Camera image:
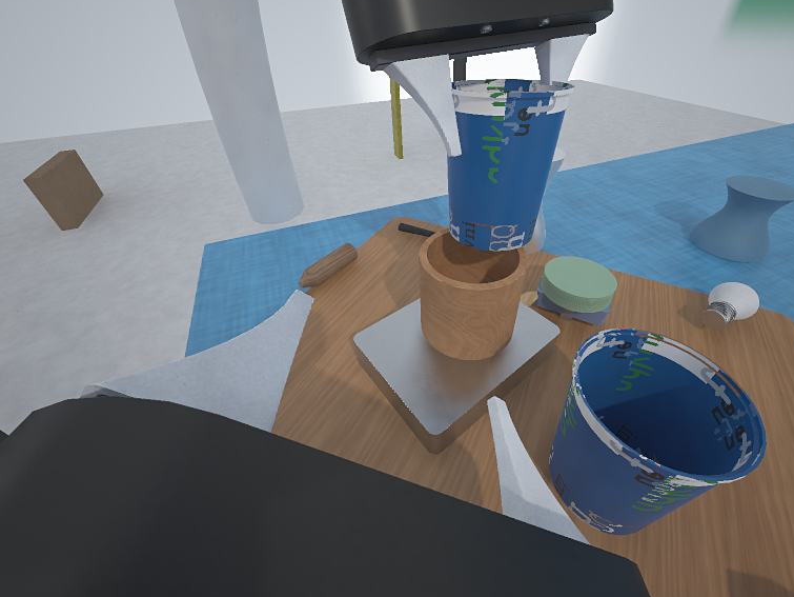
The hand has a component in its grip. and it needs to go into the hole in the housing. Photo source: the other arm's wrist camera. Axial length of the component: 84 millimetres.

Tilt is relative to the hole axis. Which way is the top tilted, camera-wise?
Away from the camera.
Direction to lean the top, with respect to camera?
Toward the camera.
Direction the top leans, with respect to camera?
Away from the camera.
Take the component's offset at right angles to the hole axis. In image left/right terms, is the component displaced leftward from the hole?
No
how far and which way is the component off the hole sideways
9.4 mm right
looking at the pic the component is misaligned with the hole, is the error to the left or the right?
to the right
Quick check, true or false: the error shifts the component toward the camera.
False
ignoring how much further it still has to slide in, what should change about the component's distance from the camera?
make it closer
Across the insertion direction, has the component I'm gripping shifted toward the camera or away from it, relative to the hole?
It has shifted away from the camera.
